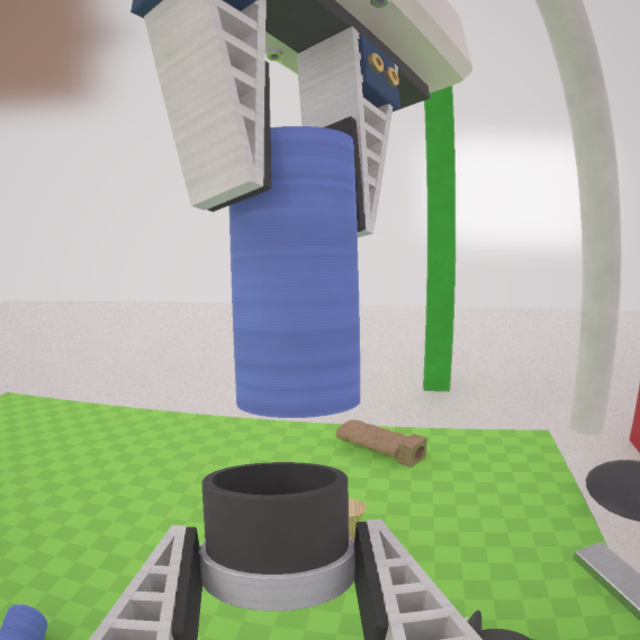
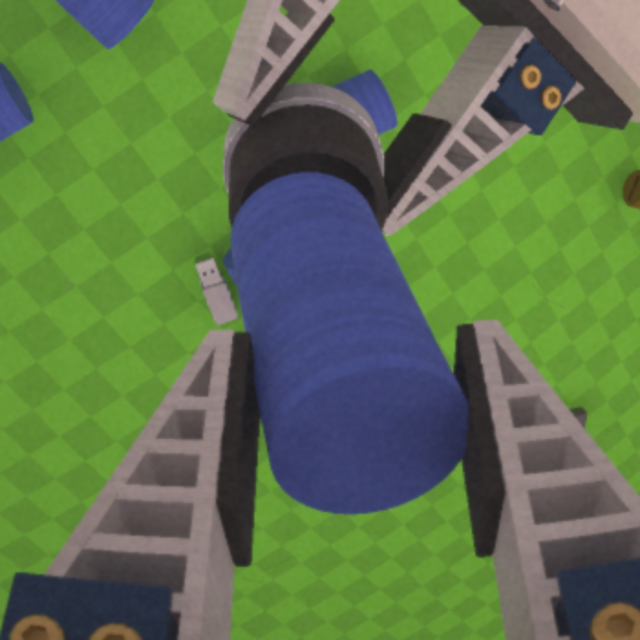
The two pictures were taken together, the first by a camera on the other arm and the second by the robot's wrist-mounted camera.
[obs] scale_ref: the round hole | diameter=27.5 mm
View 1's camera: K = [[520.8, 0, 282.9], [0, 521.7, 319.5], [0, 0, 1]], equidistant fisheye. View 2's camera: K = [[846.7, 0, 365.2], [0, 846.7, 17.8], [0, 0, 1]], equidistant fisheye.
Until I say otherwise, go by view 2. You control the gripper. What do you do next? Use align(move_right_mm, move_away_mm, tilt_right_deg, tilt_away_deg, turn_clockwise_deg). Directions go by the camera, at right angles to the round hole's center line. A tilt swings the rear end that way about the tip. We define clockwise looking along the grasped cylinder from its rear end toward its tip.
align(1.5, 5.9, -6, 5, 0)
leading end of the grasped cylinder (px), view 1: (298, 401)
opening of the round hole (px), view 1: (274, 477)
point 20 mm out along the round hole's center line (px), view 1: (272, 387)
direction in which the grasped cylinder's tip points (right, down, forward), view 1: [0.03, 1.00, 0.08]
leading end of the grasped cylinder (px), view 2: (303, 238)
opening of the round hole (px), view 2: (308, 212)
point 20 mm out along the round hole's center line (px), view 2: (316, 273)
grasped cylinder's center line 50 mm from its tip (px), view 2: (366, 426)
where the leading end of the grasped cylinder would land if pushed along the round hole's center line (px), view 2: (298, 188)
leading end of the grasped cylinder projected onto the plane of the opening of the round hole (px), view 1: (300, 479)
